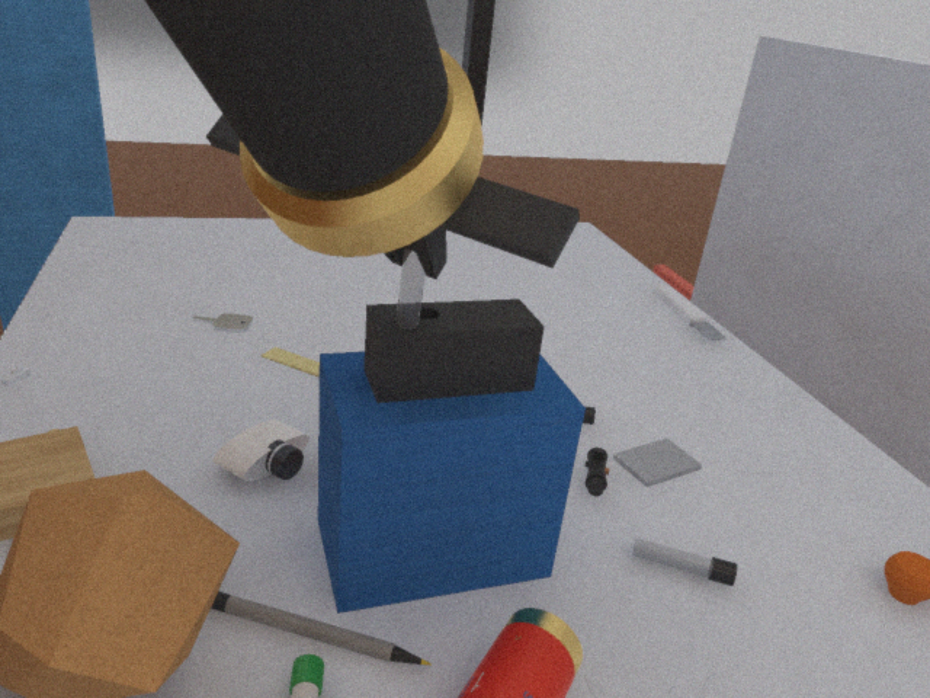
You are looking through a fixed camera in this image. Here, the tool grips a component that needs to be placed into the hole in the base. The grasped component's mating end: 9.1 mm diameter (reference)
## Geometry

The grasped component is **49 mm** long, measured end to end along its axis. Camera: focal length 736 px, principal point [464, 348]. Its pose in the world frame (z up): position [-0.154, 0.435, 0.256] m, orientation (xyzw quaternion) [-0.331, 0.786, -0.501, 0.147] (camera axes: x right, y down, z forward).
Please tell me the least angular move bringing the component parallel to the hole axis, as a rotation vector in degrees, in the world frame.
[8, 11, 0]
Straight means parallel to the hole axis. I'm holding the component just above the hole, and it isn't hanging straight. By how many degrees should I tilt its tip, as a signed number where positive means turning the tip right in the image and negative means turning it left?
2.7°
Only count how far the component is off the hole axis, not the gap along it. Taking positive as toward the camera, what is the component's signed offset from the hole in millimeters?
+13.0 mm
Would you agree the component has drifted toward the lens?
Yes
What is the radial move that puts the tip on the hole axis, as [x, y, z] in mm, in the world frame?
[3.4, -14.7, 0.0]
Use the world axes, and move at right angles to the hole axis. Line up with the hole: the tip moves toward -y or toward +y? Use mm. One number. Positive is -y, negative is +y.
14.7
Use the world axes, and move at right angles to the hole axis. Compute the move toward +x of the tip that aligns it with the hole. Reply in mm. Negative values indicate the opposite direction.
3.4
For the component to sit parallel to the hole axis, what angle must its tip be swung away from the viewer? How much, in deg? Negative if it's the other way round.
-13.7
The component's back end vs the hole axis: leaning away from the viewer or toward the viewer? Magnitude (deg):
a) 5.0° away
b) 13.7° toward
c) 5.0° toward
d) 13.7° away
b
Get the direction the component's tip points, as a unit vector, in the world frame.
[0.20, -0.14, -0.97]
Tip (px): [407, 322]
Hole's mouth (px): [426, 313]
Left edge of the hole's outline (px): [412, 312]
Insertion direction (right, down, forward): [-0.10, 0.88, 0.46]
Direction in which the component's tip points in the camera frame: [-0.15, 0.75, 0.65]
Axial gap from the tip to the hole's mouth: 1.1 mm
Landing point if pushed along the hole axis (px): [406, 325]
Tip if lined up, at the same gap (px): [427, 311]
